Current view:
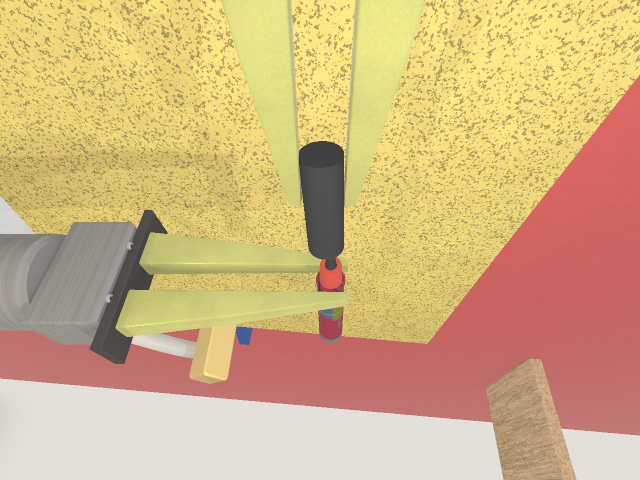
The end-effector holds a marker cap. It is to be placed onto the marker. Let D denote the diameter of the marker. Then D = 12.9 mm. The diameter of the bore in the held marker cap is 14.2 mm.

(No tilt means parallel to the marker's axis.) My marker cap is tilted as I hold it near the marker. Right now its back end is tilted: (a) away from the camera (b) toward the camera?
a
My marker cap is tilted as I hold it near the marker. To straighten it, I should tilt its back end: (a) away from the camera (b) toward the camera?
b
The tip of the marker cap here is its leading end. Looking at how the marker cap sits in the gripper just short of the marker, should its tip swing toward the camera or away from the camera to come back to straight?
Its tip should swing 7° away from the camera.
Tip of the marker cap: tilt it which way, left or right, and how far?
2° to the left
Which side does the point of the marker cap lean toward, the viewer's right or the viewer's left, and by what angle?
The viewer's right, 2°
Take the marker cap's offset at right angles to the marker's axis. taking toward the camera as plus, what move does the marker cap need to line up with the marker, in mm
-3.0 mm
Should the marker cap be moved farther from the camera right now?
Yes
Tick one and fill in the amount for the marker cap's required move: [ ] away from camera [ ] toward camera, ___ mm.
Away from camera, 3.0 mm
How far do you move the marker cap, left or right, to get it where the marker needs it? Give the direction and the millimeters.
2.3 mm right
